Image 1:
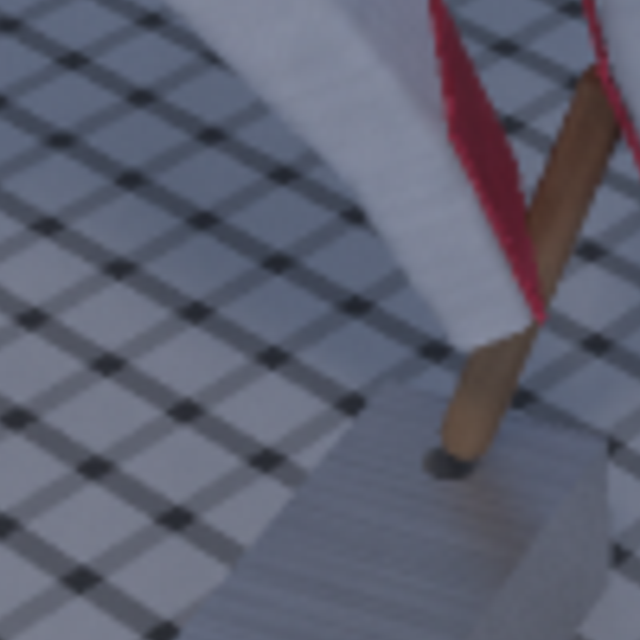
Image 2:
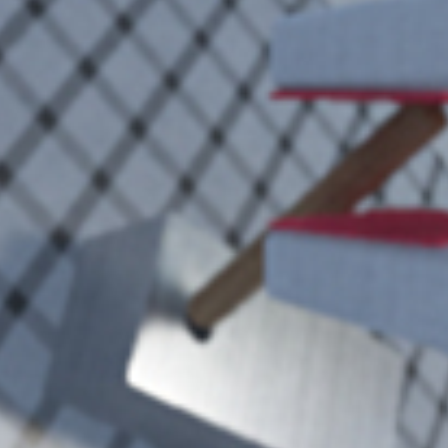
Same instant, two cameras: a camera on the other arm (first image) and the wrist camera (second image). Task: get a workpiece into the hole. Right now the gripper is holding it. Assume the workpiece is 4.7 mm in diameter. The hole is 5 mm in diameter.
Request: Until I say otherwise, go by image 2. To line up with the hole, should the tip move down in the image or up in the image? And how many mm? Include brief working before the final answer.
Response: Tip at (196, 317), hole at (200, 323)
Gap along the axis ≈ 0.3 mm
Pushed straight in, it lands at (194, 318)
Its miss has a component of 6.9 px up in the image
Scale that way ≈ 8.53 px/mm
Offset = 6.9 / 8.53 = 0.8 mm
Final answer: Down, 0.8 mm
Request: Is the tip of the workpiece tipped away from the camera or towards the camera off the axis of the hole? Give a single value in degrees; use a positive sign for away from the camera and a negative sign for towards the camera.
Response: -1
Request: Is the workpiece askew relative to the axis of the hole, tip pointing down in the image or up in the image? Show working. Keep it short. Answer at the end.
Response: Tip at (196, 317)
30 mm back along its center line: (369, 165)
If it were straight, that would be at (408, 265)
The difference has a component of 107.8 px up in the image
At about 10.09 px/mm, that's 107.8 / 10.09 = 10.7 mm
Its tail end leans asin(10.7 / 30) = 21° that way, so its tip points down in the image
Final answer: Down
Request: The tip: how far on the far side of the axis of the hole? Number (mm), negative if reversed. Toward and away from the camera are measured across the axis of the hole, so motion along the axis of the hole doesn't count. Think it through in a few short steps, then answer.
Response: Image 2: tip at (196, 317), hole at (200, 323)
Image 1: tip at (459, 452), hole at (450, 462)
Let g be the gap along the axis, d the offset away from image 2's camera, and s the offset downward in image 2
s ≈ -0.8 mm
In image 2 it looks -0.3 mm out along the axis: 0.7 g + 0.71 d = -0.3
In image 1 it looks 0.8 mm out along the axis: 0.77 g - 0.63 d - 0.04 s = 0.8
Solving: g = 0.4 mm, d = -0.8 mm
Final answer: -0.8
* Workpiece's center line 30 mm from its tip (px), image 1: (572, 175)
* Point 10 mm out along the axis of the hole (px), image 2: (262, 309)
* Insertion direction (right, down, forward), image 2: [-0.71, 0.31, 0.63]
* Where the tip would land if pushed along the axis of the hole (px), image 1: (459, 455)
